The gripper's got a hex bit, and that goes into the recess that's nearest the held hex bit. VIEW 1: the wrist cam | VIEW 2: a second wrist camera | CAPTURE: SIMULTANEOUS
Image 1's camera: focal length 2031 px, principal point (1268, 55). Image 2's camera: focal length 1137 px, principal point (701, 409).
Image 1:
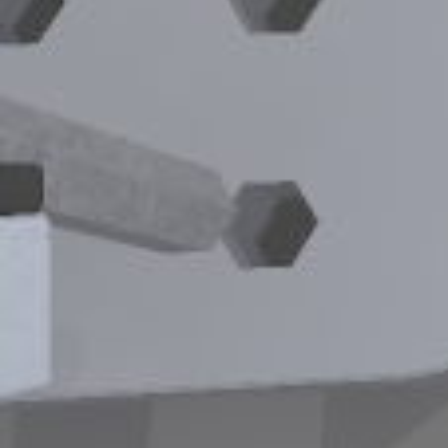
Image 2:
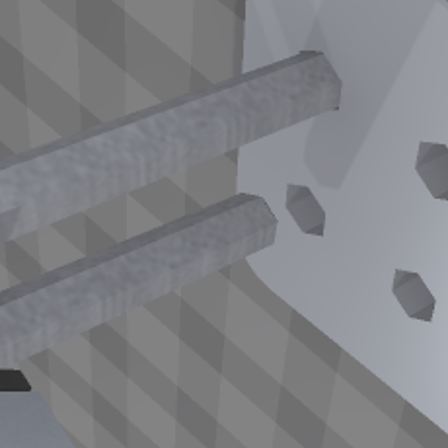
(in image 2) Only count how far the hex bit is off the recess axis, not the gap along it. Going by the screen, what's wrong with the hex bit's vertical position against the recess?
It's high

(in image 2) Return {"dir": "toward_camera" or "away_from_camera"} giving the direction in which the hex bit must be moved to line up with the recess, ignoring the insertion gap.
{"dir": "away_from_camera"}

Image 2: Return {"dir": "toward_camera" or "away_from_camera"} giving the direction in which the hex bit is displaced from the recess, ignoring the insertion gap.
{"dir": "toward_camera"}

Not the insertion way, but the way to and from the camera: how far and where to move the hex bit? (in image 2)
1.9 mm farther from the camera

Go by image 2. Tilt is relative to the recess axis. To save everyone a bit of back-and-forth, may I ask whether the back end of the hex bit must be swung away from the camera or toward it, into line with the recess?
Away
